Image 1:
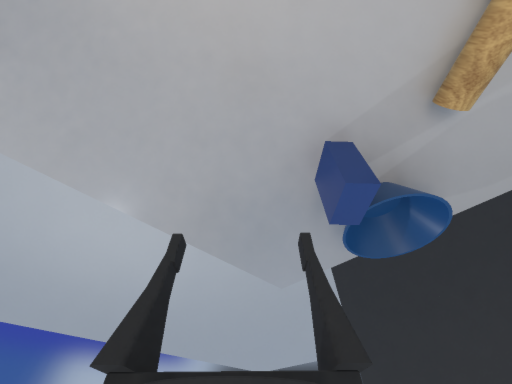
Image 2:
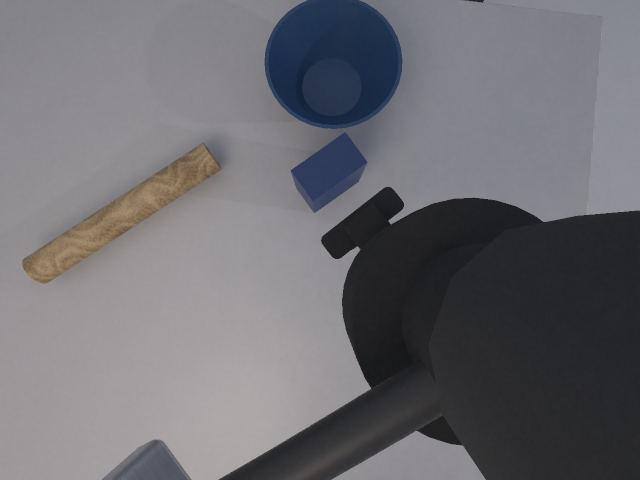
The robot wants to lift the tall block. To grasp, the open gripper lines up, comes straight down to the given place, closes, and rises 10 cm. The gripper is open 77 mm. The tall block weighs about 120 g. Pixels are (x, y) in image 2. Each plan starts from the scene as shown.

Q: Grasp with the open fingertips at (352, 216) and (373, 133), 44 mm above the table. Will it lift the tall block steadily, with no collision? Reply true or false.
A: false

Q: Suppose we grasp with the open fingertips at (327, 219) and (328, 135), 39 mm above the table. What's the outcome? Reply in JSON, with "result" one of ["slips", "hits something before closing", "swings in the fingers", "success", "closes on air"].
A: {"result": "hits something before closing"}

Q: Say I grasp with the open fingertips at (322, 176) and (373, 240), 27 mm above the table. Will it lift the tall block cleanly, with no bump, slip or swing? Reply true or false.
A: false

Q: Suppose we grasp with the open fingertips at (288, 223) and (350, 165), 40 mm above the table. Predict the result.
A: A finger hits the tall block on the way in.
